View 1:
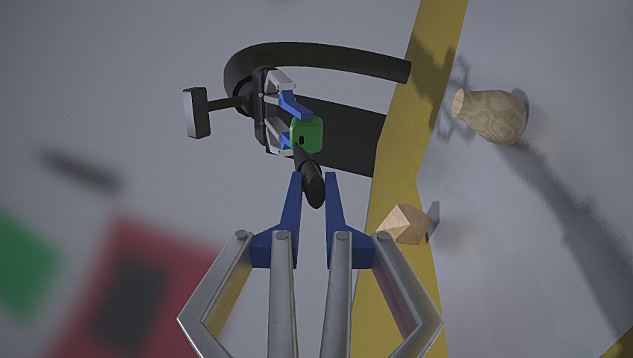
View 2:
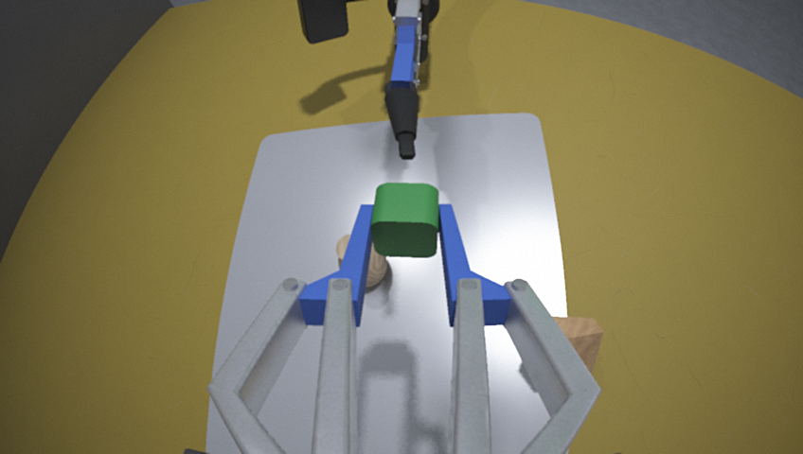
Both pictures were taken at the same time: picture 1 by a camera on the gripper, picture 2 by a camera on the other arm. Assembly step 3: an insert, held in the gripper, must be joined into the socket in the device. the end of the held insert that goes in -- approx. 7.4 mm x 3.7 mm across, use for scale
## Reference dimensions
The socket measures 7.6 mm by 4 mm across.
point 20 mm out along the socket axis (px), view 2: (414, 160)
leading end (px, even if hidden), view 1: (295, 146)
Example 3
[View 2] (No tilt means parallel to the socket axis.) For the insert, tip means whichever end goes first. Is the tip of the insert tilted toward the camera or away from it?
toward
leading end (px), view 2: (407, 157)
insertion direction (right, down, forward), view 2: [-0.08, 0.83, -0.56]
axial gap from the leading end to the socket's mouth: 18.4 mm
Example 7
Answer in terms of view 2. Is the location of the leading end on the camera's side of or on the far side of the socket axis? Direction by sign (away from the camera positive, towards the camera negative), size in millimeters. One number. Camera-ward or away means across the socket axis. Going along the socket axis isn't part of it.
-3.4
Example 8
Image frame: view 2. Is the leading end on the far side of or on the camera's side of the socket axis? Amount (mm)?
camera's side, 3.4 mm
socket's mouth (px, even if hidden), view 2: (411, 194)
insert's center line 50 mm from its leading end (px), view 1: (305, 169)
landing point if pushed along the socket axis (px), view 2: (404, 188)
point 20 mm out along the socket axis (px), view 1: (300, 150)
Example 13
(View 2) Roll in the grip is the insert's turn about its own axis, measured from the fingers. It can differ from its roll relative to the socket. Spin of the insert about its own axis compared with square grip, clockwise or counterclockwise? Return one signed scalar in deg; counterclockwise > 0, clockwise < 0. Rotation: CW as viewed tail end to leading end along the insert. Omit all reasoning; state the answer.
1
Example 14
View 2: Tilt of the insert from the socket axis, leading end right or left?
right
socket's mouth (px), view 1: (301, 140)
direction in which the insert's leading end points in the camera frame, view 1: [-0.19, -0.38, 0.91]
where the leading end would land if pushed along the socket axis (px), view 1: (297, 137)
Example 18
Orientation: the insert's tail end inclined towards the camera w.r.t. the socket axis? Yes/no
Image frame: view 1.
yes
